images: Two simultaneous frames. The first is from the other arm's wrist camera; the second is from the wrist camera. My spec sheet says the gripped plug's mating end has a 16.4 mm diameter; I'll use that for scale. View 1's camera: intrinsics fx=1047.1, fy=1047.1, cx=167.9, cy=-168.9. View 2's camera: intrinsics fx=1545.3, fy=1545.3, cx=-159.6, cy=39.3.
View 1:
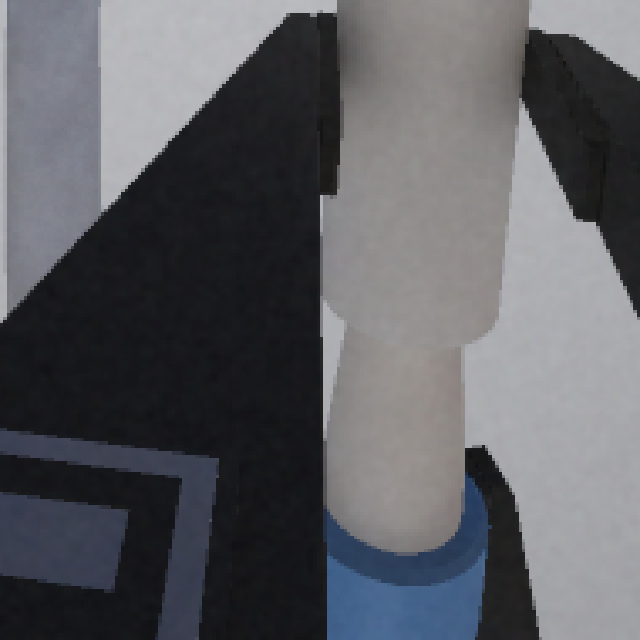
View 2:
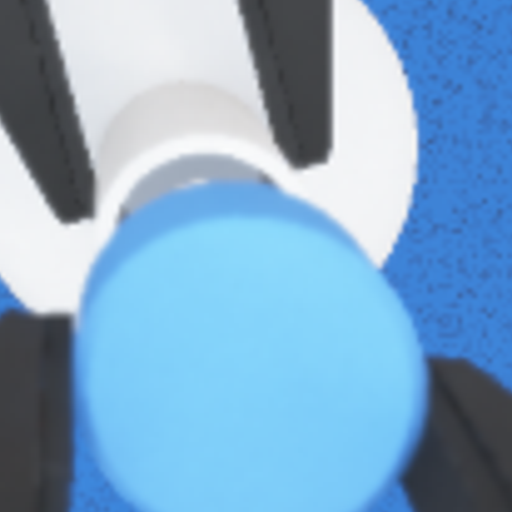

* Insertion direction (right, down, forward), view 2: [0.17, -0.10, 0.98]
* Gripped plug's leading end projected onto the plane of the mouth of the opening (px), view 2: (207, 243)
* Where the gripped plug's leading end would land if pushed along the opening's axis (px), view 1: (407, 290)
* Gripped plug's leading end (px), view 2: (208, 248)
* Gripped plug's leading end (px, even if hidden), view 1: (406, 306)
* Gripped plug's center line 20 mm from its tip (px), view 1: (393, 457)

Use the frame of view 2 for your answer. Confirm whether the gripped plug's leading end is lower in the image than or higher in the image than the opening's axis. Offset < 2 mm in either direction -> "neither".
neither
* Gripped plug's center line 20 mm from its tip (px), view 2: (225, 309)
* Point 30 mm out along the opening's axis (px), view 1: (388, 514)
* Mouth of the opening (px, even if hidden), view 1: (407, 290)
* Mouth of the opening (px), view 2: (206, 243)
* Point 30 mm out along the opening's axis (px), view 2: (232, 338)
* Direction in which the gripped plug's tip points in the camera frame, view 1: [0.03, -0.98, -0.19]

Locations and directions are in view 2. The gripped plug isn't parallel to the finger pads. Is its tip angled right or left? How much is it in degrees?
1.4 deg right

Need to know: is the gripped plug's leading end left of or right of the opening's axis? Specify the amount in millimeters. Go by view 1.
0 mm
